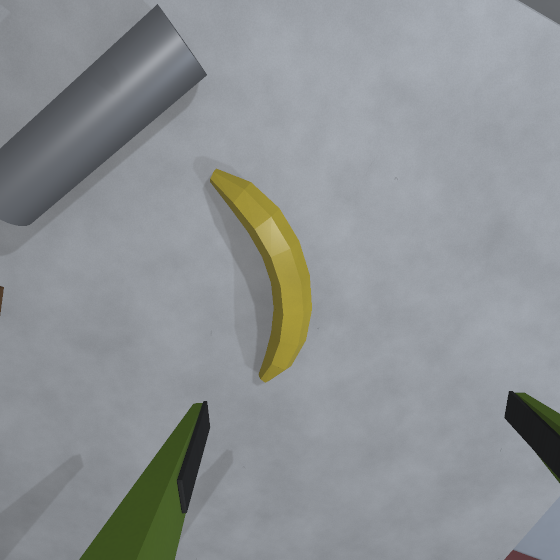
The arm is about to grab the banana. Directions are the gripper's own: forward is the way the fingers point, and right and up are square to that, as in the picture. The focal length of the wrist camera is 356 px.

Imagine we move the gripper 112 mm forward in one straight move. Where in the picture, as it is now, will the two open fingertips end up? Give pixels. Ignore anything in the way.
(241, 303) and (402, 297)

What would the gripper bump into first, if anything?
Nothing
